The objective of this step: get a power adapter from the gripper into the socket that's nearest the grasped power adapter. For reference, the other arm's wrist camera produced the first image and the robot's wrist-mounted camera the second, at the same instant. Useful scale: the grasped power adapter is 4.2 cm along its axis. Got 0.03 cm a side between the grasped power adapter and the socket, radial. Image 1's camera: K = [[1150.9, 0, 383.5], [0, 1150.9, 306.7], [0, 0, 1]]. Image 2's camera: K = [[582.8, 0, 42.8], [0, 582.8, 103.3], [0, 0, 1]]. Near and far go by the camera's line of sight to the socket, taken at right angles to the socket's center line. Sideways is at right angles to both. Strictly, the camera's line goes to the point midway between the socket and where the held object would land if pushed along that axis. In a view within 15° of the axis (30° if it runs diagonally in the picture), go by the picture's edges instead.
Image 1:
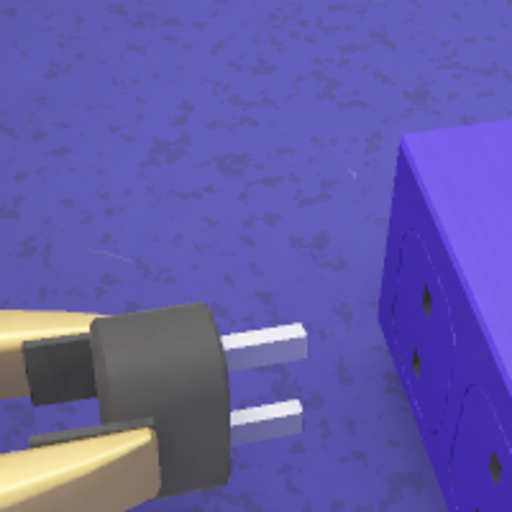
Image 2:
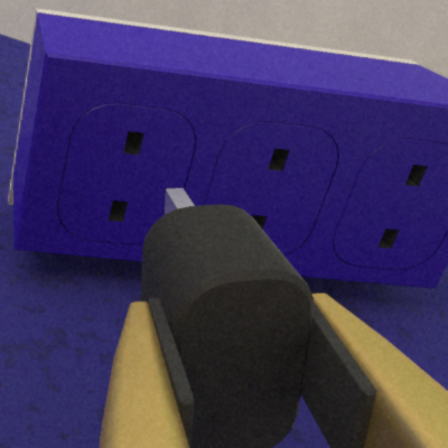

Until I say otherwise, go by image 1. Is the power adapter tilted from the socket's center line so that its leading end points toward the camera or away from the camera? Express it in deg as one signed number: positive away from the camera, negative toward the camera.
3

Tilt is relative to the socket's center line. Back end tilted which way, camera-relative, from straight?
Toward the camera.

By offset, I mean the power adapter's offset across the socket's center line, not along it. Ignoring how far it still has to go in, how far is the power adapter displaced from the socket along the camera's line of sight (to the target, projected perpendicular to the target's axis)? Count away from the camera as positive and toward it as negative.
-3.0 mm

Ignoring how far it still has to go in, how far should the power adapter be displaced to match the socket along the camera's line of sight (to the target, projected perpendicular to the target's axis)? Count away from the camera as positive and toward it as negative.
+3.0 mm

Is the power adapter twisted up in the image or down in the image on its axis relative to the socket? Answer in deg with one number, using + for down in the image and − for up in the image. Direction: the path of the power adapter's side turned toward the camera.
-10
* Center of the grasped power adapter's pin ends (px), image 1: (303, 379)
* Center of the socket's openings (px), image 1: (421, 333)
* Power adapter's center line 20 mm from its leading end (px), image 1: (210, 396)
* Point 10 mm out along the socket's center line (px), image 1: (378, 341)
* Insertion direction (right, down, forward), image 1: [0.95, -0.17, 0.24]
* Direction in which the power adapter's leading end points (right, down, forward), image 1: [0.94, -0.16, 0.29]
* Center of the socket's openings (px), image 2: (125, 177)
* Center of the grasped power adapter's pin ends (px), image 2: (170, 240)
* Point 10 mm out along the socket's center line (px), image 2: (132, 196)
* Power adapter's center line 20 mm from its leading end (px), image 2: (198, 293)
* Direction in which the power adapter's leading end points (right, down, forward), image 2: [-0.08, -0.33, 0.94]
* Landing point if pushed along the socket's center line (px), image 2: (145, 181)
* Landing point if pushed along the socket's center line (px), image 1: (429, 355)
